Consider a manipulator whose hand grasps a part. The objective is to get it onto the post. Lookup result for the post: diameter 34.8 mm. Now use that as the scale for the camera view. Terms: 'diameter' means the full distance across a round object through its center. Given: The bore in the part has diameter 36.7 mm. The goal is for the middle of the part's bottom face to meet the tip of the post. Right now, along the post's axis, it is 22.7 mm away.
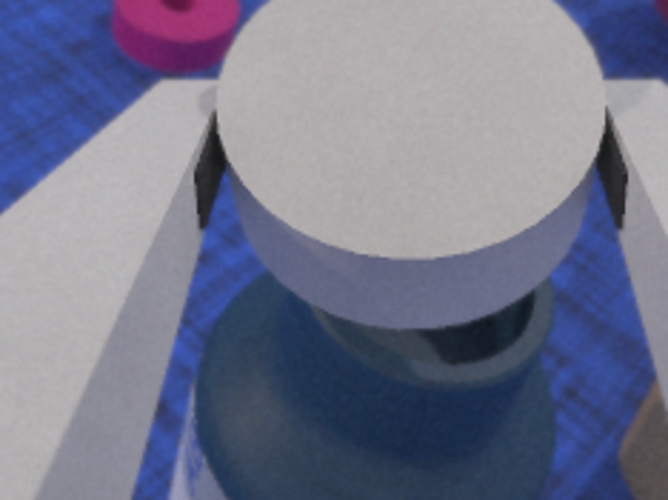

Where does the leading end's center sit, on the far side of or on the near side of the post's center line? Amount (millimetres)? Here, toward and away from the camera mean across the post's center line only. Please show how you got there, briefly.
Leading end at [411, 170], post at [430, 273]
Gap along the axis ≈ 22.7 mm
Pushed straight on, it lands at [367, 294]
Its miss has a component of 42.7 px to the near side
Scale that way ≈ 5.91 px/mm
Offset = 42.7 / 5.91 = 7.2 mm
=> Near side, 7.2 mm
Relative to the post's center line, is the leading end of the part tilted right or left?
Right
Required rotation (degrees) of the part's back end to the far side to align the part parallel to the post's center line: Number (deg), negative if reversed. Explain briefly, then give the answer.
Leading end at [411, 170]
10 mm back along its center line: [411, 117]
If it were straight, that would be at [433, 106]
The difference has a component of 14.4 px to the near side
At about 6.1 px/mm, that's 14.4 / 6.1 = 2.4 mm
Its back end leans asin(2.4 / 10) = 14° that way, so its leading end points to the far side
=> +14
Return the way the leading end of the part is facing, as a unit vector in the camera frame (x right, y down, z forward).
[0.00, 0.60, 0.80]
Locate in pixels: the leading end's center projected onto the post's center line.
[480, 152]
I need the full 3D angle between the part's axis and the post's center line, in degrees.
17°
